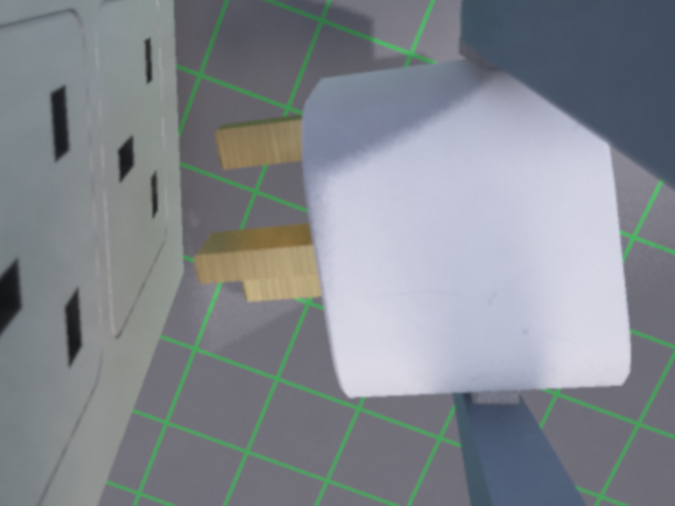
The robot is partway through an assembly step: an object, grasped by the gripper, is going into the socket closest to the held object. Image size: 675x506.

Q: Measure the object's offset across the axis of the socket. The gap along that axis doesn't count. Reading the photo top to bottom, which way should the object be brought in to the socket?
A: Toward the top

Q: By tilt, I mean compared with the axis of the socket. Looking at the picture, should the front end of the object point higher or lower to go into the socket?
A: higher

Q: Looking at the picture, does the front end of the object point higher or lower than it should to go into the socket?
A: lower

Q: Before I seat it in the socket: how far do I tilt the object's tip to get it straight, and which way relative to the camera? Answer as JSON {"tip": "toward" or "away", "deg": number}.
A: {"tip": "toward", "deg": 11}
